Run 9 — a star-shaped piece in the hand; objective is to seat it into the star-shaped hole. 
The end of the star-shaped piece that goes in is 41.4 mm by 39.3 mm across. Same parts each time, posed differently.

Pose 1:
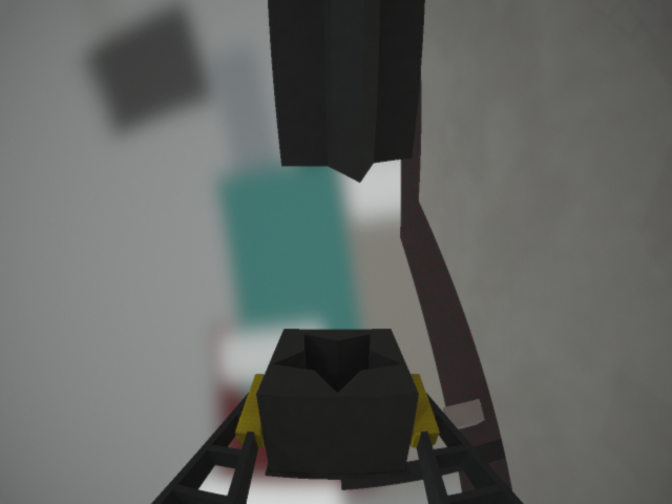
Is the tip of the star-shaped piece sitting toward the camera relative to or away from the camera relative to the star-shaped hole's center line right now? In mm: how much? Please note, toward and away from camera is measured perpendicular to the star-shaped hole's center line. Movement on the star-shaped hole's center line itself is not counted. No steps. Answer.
away, 7 mm
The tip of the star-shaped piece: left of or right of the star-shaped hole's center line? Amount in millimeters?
right, 2 mm
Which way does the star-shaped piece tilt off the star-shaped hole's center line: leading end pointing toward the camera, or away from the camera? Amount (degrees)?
away, 33°
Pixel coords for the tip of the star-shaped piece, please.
(345, 152)
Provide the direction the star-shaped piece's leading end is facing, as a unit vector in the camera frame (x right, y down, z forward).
[0.01, 0.74, 0.68]

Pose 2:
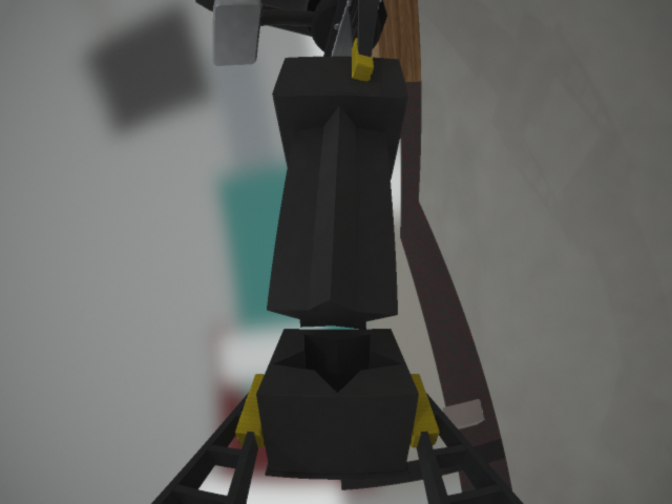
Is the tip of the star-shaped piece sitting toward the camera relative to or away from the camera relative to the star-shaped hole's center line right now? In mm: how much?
away, 2 mm
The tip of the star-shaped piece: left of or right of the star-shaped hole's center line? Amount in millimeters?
left, 2 mm
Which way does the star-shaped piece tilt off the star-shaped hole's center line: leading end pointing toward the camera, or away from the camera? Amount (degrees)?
toward, 34°
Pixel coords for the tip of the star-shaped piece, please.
(332, 318)
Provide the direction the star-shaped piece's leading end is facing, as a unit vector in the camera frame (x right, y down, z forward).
[-0.04, 0.91, -0.42]

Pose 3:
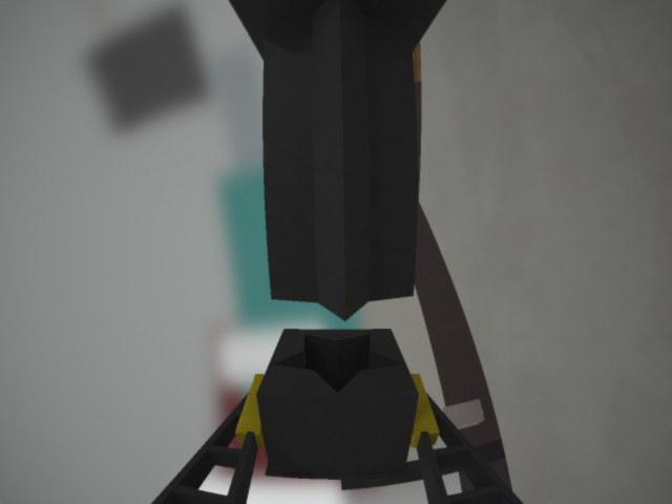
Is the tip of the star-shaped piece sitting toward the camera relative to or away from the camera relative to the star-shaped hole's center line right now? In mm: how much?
toward, 2 mm
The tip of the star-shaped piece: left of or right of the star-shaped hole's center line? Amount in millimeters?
right, 1 mm
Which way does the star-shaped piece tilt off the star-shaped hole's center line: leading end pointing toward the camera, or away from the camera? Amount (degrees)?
away, 4°
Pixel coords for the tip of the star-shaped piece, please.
(342, 290)
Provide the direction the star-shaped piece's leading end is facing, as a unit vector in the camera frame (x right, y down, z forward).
[0.02, 0.97, 0.24]

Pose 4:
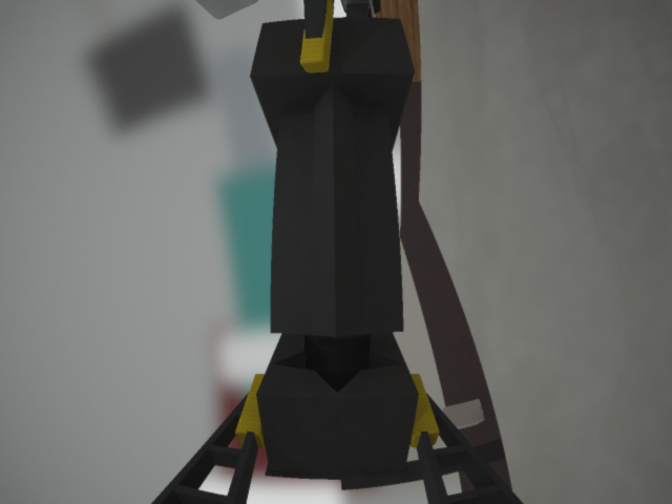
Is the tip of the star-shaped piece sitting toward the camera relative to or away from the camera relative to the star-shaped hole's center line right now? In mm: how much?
0 mm
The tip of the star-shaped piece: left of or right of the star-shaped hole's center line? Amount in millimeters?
0 mm
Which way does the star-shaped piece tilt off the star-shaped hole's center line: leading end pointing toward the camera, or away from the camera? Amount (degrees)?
toward, 21°
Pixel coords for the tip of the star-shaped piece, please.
(337, 332)
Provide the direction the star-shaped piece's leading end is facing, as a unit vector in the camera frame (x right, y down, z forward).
[0.01, 0.98, -0.19]

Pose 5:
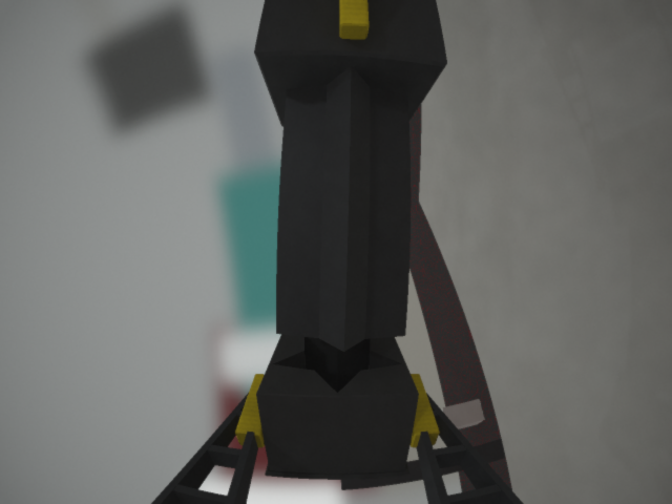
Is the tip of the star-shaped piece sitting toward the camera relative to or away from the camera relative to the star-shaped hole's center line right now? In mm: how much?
away, 3 mm
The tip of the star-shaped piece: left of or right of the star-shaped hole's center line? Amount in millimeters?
right, 1 mm
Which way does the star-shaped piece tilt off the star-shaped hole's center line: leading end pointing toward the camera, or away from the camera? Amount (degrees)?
toward, 8°
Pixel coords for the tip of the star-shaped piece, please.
(340, 330)
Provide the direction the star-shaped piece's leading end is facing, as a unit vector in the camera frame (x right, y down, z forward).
[-0.03, 1.00, 0.03]
